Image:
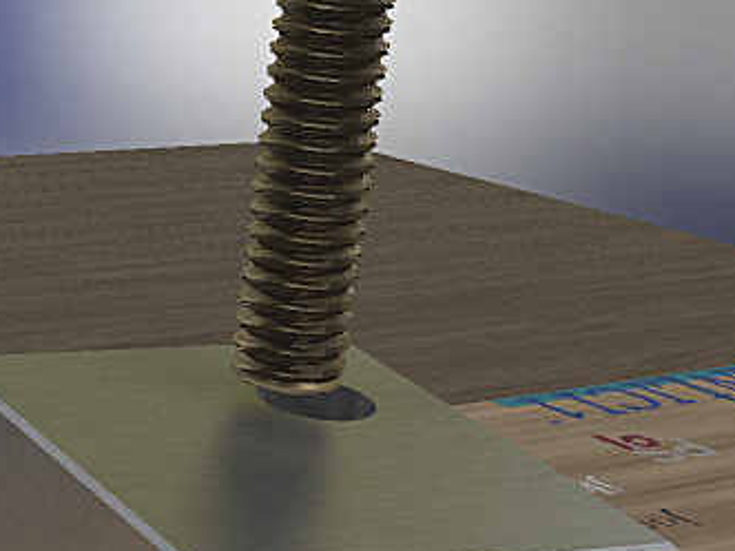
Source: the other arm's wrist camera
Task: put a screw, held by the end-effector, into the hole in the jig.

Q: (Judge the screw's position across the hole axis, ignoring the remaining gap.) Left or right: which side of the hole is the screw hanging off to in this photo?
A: left

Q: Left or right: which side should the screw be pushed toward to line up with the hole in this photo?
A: right

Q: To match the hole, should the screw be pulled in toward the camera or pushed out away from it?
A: Pushed out
